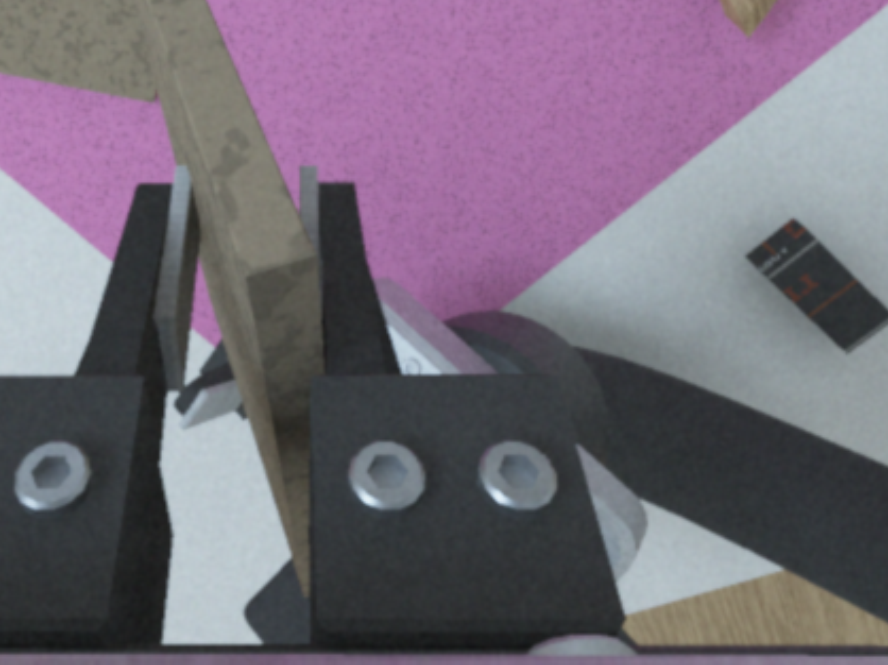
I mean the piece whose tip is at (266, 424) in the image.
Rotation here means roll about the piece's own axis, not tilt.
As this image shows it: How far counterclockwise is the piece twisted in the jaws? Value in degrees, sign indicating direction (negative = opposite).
18.4
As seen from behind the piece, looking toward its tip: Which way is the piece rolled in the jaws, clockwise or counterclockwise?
Counterclockwise
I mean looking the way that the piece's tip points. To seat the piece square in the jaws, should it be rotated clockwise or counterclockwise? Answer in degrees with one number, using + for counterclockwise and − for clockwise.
-18.4
